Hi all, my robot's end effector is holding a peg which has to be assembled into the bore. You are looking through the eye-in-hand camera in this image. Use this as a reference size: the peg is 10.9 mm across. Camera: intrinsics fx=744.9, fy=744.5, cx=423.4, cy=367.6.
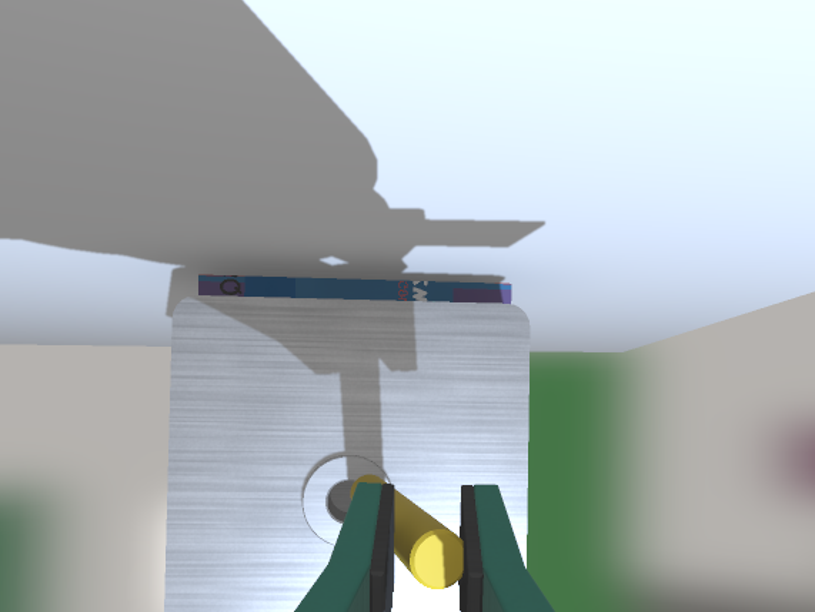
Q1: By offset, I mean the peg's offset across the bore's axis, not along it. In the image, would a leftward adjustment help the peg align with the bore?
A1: Yes
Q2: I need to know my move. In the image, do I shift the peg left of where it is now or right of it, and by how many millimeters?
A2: Left of it, 5.9 mm
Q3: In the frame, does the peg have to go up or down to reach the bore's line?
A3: It has to go down in the frame.
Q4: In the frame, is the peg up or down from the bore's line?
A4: It's up from the line in the frame.
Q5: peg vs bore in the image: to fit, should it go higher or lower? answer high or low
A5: low
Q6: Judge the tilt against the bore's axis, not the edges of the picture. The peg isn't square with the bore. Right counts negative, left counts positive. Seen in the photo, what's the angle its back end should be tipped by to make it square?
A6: 9°
